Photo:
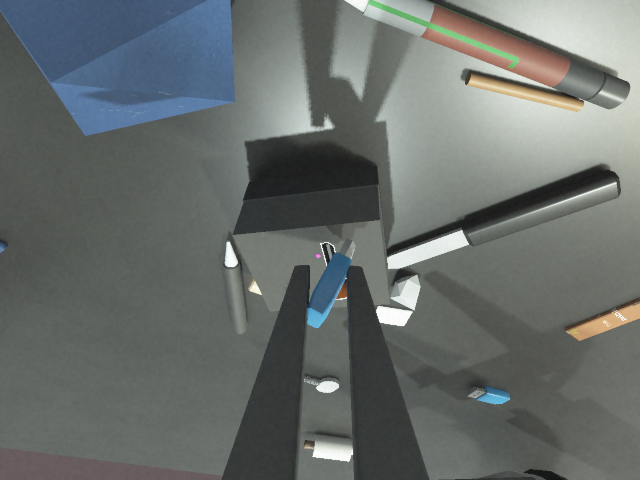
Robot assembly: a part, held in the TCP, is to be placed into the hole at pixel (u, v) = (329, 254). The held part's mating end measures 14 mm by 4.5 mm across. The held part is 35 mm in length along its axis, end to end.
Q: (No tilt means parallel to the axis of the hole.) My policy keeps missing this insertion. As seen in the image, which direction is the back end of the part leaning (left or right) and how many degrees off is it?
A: Left, 20 degrees
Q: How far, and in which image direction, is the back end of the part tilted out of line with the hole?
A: 20° to the left
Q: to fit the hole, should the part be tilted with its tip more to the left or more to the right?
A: left
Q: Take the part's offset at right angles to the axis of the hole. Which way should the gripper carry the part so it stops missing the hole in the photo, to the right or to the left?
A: It should carry it to the left.
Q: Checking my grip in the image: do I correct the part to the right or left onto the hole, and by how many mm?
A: Left, 8 mm
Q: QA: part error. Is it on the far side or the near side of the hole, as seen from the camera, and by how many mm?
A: Near side, 11 mm
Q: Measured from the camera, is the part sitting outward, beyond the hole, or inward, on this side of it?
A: Inward
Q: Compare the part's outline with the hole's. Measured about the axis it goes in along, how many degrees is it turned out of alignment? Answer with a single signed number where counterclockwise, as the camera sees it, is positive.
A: -20 degrees
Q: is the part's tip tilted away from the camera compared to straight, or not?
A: no
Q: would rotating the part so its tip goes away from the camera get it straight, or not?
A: yes
